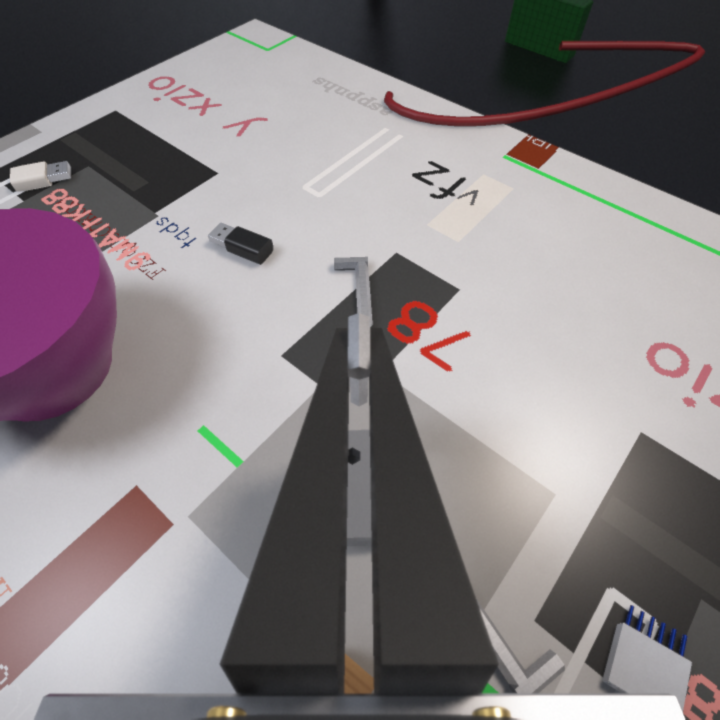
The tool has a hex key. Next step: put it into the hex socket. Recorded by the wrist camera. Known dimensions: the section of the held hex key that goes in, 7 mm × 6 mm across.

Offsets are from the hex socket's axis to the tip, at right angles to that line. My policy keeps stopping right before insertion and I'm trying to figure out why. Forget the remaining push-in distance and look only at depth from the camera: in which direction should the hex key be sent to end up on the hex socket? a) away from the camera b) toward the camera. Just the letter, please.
b

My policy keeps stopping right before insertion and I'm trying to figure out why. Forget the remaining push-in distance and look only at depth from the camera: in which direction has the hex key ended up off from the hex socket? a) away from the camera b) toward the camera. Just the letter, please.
a

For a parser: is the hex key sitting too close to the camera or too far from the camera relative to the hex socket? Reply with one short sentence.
It is too far from the camera.

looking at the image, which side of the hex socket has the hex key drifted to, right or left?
right
